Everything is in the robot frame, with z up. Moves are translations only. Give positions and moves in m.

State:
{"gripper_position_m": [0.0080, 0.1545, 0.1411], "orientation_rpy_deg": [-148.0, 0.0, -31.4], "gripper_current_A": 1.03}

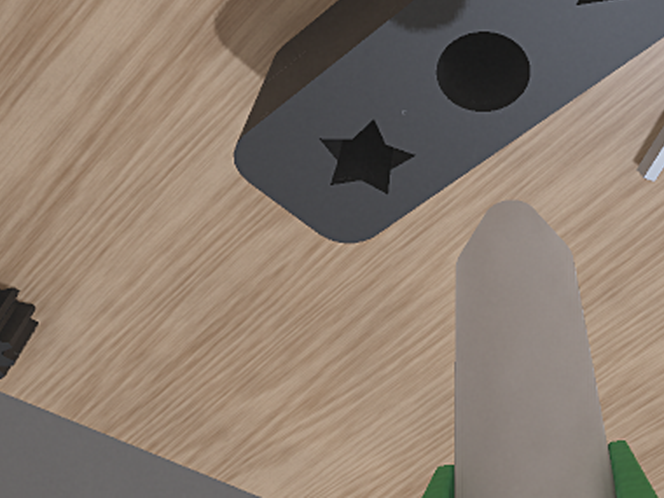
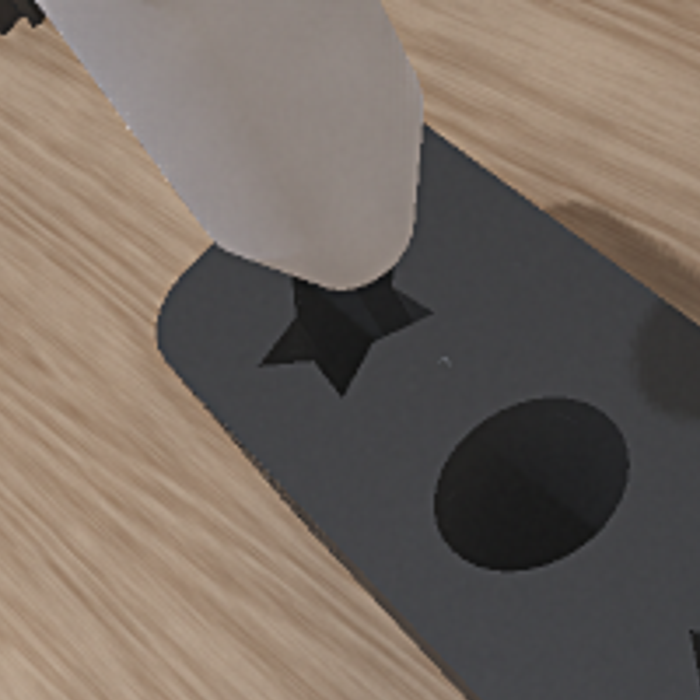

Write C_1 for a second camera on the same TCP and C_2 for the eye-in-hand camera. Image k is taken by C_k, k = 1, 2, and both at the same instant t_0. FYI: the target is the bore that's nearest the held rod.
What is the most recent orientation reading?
[-148.0, 0.0, -31.4]
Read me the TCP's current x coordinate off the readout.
0.0080 m
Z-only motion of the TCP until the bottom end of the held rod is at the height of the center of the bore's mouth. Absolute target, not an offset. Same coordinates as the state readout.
[0.0080, 0.1545, 0.0901]
